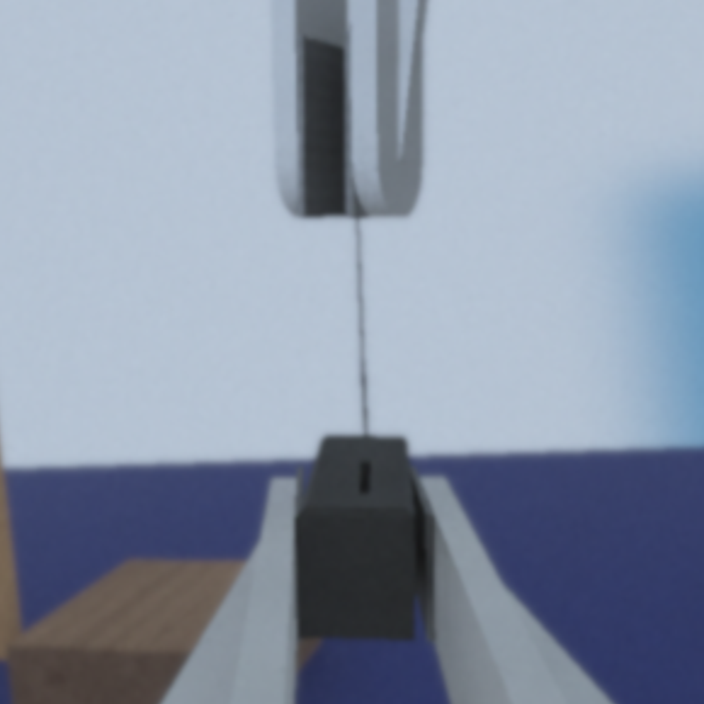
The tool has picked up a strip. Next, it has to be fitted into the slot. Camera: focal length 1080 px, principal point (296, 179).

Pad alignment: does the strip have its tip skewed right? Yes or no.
yes
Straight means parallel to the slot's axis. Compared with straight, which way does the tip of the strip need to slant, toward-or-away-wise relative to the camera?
Away from the camera
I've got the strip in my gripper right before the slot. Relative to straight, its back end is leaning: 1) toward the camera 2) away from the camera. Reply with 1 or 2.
2
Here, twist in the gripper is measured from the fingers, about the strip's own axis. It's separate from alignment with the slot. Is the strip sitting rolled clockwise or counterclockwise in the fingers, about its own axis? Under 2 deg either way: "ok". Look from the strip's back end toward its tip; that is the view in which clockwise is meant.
counterclockwise
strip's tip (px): (365, 428)
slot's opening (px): (365, 475)
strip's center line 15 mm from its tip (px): (361, 322)
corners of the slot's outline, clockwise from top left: (362, 459), (371, 460), (369, 493), (358, 493)
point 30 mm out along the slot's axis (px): (363, 266)
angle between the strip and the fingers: 4.5 deg
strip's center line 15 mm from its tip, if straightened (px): (364, 323)
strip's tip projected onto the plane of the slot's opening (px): (365, 475)
